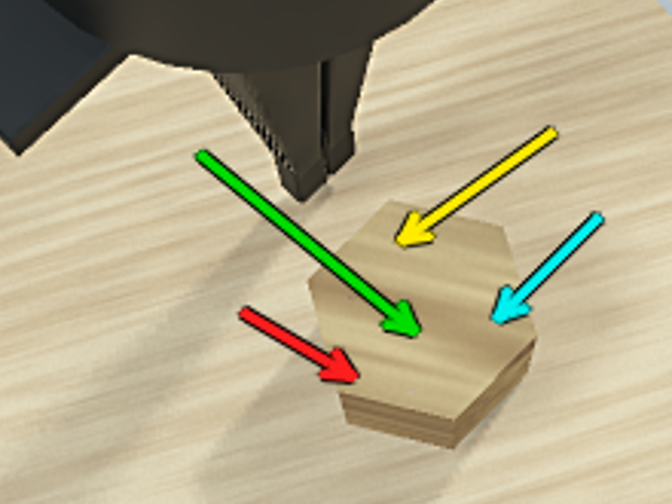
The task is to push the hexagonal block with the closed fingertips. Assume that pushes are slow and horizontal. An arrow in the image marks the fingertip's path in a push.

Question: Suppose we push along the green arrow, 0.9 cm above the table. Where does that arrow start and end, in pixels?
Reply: From (201, 155) to (413, 330)

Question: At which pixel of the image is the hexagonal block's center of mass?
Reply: (422, 328)

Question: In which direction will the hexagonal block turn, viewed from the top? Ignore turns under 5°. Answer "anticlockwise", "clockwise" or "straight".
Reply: straight
